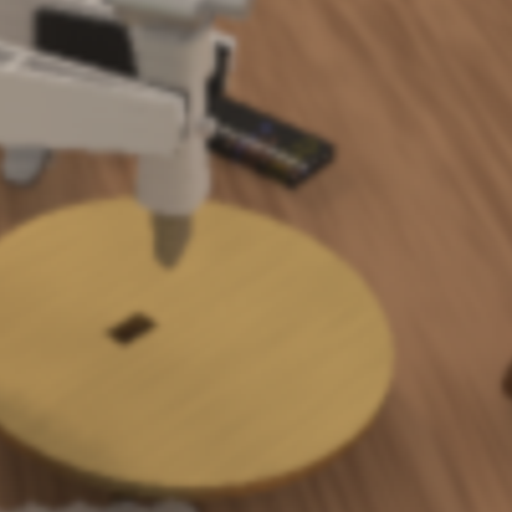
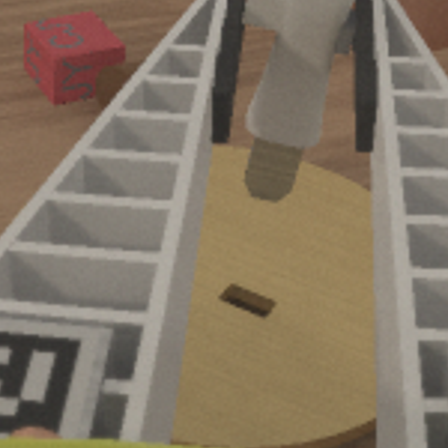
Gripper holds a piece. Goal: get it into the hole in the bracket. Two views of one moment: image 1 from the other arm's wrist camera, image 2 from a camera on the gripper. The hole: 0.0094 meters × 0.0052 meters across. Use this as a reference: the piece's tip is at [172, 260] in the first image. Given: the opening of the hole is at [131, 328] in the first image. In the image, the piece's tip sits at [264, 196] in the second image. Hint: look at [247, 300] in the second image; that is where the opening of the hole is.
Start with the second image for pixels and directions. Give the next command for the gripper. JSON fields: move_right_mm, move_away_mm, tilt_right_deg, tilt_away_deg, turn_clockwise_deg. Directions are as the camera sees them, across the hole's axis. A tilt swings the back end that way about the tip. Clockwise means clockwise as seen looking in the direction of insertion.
{"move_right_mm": -0.3, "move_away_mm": -6.7, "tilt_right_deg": -6, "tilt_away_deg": 2, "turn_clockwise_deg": 21}
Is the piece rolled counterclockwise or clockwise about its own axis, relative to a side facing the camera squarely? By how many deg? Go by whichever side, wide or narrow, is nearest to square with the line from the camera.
Counterclockwise, 4°
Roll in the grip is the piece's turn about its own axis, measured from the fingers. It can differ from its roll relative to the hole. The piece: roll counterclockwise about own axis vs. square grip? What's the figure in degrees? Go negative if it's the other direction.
-2
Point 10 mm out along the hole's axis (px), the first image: [134, 286]
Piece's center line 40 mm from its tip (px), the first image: [172, 68]
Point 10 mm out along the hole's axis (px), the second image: [253, 257]
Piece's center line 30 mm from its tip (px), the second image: [303, 52]
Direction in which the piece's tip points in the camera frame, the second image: [-0.21, 0.86, 0.47]
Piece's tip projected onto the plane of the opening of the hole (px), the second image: [252, 276]
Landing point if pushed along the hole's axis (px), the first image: [165, 340]
